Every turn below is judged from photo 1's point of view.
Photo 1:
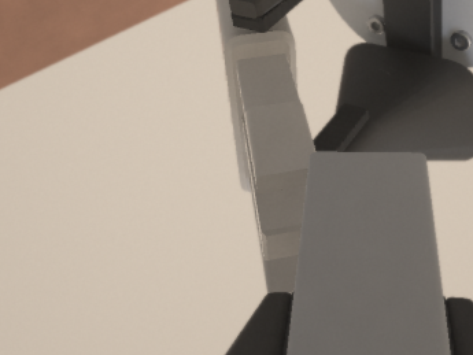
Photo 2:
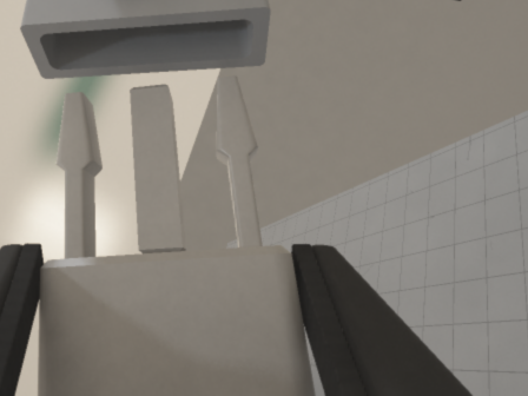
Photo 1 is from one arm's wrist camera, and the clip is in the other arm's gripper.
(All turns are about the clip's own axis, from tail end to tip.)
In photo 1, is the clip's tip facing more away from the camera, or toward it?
toward

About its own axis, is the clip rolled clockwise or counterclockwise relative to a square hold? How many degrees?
clockwise, 6°

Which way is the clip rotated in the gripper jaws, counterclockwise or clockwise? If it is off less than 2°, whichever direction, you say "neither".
clockwise
